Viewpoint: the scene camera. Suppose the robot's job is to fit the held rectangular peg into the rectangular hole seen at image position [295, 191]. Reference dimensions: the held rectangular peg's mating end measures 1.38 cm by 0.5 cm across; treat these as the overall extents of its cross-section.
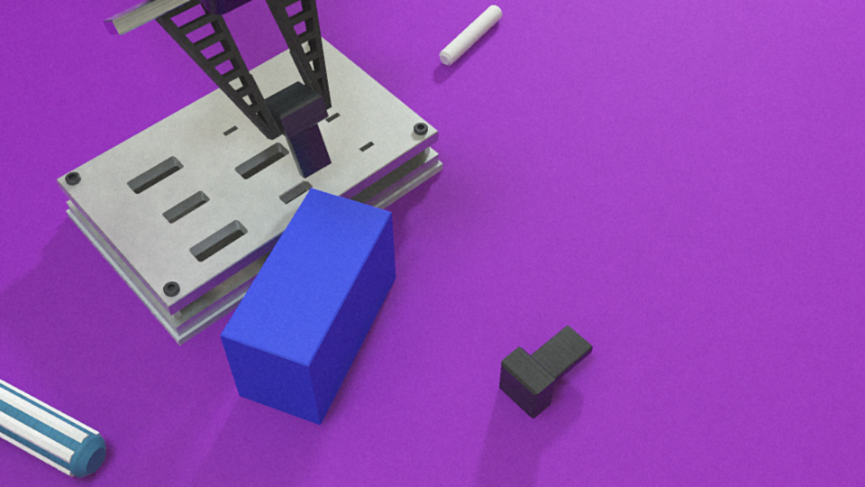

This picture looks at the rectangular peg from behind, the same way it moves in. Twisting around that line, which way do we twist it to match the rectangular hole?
Counterclockwise.
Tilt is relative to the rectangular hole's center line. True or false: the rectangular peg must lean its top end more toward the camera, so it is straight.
True
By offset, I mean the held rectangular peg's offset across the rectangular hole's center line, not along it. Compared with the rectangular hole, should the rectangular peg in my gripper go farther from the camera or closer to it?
It should go closer to the camera.
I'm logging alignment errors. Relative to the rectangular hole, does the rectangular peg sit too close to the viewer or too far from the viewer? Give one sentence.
It sits too far from the viewer.
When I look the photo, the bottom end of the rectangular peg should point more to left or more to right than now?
left
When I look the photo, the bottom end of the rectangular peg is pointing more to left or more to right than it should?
right
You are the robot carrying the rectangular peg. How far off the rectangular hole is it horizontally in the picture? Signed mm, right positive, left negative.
+10.0 mm
